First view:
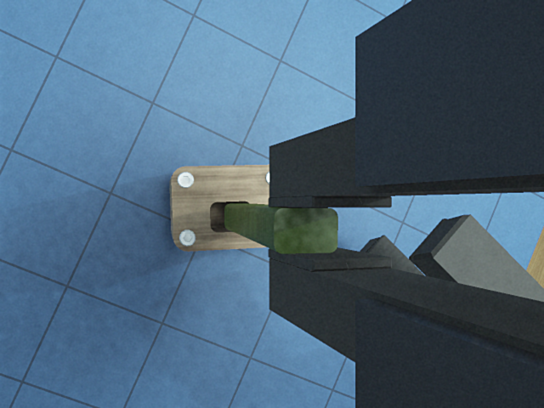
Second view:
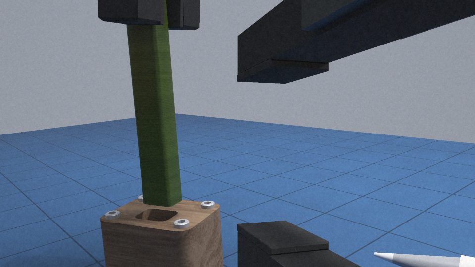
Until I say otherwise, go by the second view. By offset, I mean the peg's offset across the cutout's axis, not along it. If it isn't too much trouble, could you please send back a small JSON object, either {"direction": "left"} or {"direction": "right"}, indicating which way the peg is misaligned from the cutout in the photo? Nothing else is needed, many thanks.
{"direction": "right"}

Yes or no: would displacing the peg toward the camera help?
No
